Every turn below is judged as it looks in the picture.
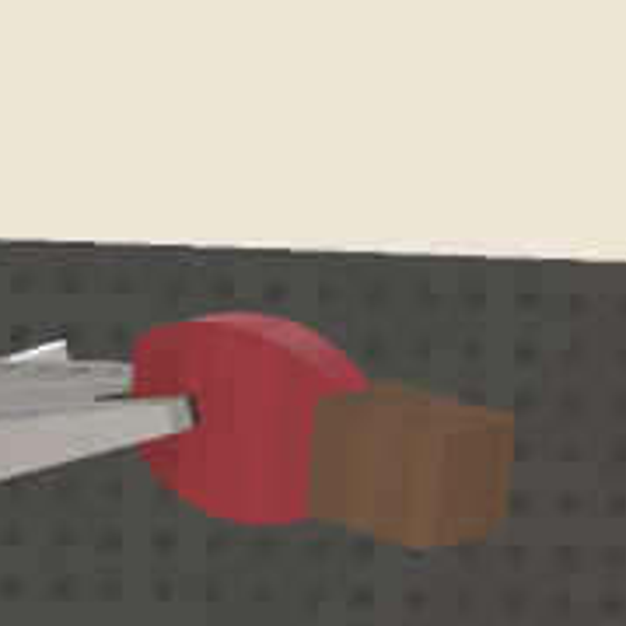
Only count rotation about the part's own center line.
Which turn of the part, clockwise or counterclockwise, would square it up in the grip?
counterclockwise
